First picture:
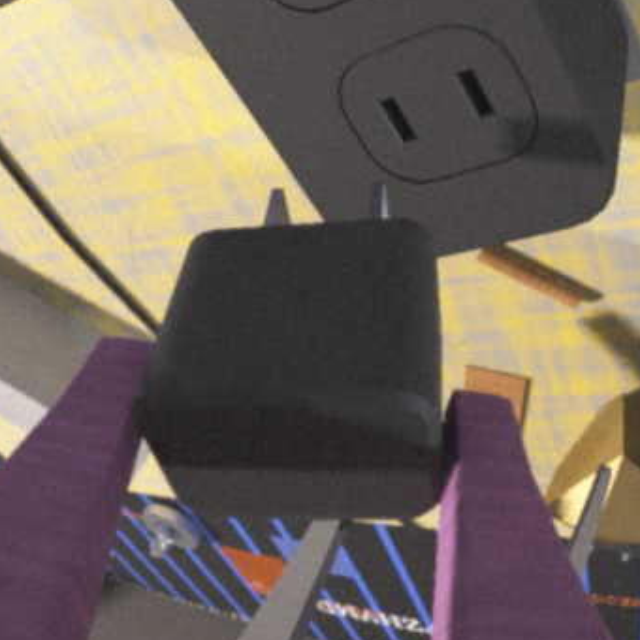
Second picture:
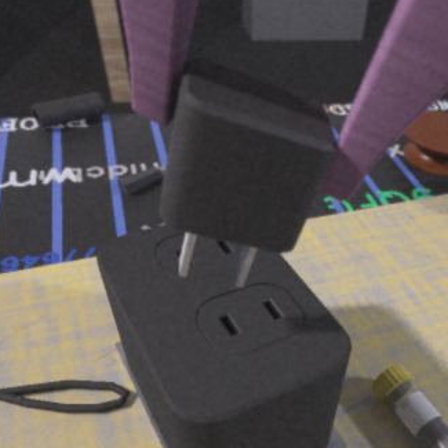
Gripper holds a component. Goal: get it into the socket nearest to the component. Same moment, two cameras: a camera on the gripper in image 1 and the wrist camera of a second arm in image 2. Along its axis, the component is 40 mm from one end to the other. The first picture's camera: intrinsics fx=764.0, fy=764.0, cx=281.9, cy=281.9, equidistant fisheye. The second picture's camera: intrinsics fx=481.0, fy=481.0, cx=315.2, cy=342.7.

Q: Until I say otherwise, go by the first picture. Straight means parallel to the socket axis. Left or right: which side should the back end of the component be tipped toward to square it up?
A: Left

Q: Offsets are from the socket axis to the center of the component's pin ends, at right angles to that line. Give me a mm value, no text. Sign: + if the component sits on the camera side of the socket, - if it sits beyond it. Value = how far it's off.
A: -8.2

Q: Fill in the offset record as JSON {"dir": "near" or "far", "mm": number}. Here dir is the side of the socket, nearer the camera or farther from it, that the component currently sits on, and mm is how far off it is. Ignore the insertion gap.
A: {"dir": "far", "mm": 8.2}

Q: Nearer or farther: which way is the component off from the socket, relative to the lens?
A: Farther

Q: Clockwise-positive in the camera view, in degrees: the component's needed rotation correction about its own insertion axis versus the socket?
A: -24°

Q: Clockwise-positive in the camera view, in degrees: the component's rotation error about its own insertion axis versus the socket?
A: 24°

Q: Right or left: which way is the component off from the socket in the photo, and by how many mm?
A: Left, 6.0 mm

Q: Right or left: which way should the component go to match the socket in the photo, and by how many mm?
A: Right, 6.0 mm

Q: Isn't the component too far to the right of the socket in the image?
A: No

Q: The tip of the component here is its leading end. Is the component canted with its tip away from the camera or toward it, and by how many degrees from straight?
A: Tip away from the camera, 8°

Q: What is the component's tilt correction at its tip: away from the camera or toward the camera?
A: The tip needs 8° toward the camera.

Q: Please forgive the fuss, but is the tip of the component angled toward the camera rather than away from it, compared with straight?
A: No

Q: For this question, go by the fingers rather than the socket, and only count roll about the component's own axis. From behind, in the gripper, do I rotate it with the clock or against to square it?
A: with
